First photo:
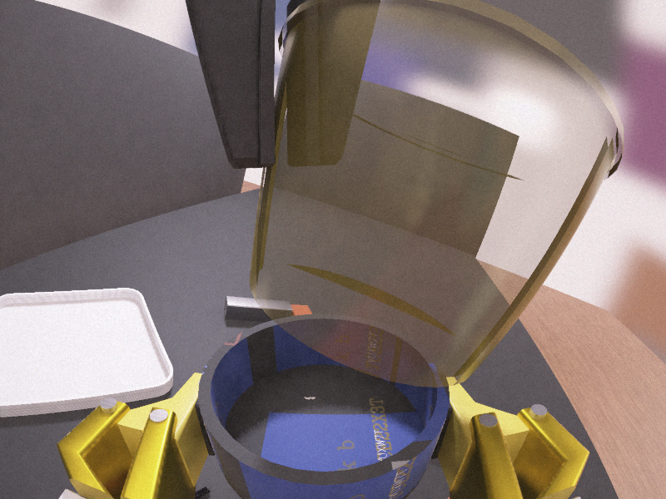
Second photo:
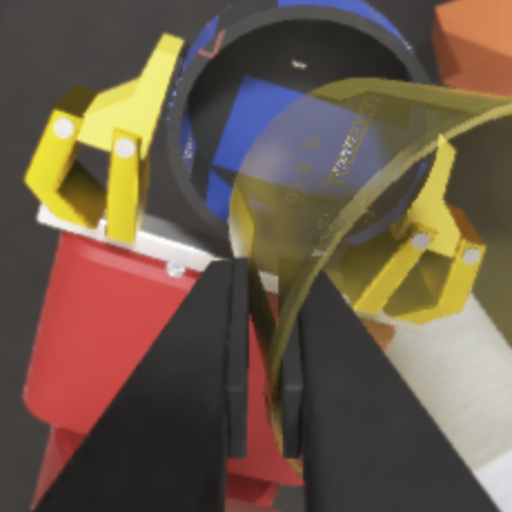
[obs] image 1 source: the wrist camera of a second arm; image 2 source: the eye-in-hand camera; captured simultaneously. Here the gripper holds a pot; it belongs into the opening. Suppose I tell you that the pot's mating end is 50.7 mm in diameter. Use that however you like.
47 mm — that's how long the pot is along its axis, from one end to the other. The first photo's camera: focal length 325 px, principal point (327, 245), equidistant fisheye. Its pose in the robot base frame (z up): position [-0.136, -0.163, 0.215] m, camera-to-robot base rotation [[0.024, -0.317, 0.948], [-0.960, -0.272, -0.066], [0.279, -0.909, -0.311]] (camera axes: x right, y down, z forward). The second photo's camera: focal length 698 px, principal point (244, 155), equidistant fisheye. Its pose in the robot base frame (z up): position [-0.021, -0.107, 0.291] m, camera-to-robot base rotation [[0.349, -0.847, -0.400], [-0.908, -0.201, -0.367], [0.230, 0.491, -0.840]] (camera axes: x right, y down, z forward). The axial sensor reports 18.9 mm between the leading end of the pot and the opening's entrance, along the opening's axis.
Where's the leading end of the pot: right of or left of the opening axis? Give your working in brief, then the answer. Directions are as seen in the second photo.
Leading end at (347, 198), opening at (304, 140)
Gap along the axis ≈ 18.9 mm
Pushed straight in, it lands at (337, 158)
Its miss has a component of 28.6 px right
Scale that way ≈ 4.45 px/mm
Offset = 28.6 / 4.45 = 6.4 mm
So: Right
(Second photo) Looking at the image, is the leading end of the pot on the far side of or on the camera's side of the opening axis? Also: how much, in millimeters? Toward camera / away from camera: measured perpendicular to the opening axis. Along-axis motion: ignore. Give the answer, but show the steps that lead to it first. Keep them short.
The second photo: leading end at (347, 198), opening at (304, 140)
The first photo: leading end at (365, 315), opening at (324, 376)
Let g be the gap along the axis, d the offset away from the second photo's camera, and s the offset to the right in the second photo
s ≈ 6.4 mm
In the second photo it looks 12.9 mm out along the axis: 0.41 g + 0.91 d - 0.05 s = 12.9
In the first photo it looks 13.0 mm out along the axis: 0.75 g - 0.56 d + 0.35 s = 13.0
Solving: g = 18.9 mm, d = 6.0 mm
So: 6.0 mm to the far side
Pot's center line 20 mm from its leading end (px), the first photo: (402, 227)
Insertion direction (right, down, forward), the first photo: [-0.02, 0.95, 0.32]
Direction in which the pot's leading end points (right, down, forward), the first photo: [-0.35, 0.92, 0.15]
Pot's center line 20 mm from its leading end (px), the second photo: (399, 245)
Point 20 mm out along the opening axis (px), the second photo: (310, 181)
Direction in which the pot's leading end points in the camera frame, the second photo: [-0.35, -0.37, 0.86]
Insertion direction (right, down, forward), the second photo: [0.02, -0.42, 0.91]
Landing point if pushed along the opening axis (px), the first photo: (359, 380)
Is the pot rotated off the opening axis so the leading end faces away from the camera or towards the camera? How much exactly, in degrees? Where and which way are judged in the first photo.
10° towards
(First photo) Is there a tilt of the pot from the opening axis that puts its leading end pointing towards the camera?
Yes
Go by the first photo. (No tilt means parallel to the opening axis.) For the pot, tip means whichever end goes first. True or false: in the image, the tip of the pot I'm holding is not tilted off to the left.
False
